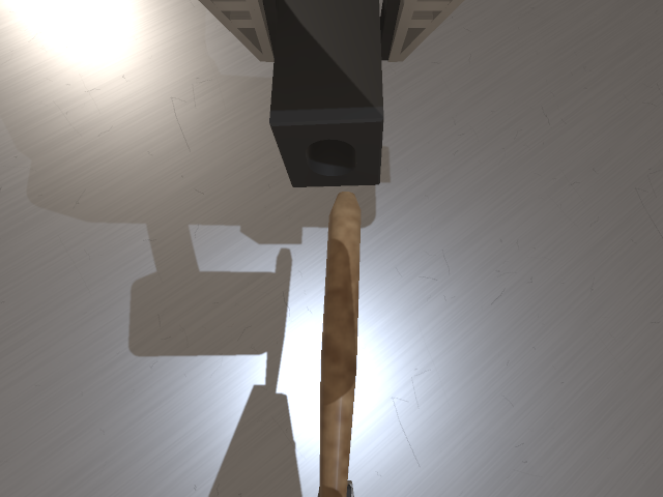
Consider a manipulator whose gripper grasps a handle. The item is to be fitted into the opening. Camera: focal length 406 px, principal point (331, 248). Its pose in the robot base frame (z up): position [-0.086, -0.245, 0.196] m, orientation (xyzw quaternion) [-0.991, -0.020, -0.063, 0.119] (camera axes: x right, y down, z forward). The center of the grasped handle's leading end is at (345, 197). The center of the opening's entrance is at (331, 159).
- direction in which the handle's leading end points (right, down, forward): [0.05, -0.94, 0.34]
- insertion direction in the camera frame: [0.01, -0.94, 0.34]
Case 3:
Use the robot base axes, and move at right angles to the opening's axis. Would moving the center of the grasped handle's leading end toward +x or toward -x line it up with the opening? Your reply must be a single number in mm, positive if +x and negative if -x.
-4.7
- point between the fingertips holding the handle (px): (332, 492)
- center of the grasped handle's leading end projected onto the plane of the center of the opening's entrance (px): (345, 190)
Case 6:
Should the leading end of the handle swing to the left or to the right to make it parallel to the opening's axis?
left
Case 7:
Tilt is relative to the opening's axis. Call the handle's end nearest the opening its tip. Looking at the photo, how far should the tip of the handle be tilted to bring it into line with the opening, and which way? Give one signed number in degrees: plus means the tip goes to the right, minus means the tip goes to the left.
-2°
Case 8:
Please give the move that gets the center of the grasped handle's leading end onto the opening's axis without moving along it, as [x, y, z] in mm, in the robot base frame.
[-4.7, 1.2, 11.9]
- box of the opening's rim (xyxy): [305, 139, 356, 176]
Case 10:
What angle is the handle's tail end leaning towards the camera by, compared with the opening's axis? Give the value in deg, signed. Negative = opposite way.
0
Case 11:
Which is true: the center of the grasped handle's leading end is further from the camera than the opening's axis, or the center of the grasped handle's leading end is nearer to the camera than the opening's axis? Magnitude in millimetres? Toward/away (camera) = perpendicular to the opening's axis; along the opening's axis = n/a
12.5 mm further
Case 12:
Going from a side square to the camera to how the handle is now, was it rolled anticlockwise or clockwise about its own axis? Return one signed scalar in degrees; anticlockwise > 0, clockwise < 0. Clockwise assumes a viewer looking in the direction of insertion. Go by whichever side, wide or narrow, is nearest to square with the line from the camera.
-11
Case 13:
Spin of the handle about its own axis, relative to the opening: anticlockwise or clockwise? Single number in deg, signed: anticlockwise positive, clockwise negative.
-15
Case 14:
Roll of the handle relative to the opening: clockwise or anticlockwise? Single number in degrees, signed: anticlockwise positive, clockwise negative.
-15
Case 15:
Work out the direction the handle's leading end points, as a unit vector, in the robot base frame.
[0.04, 0.99, -0.10]
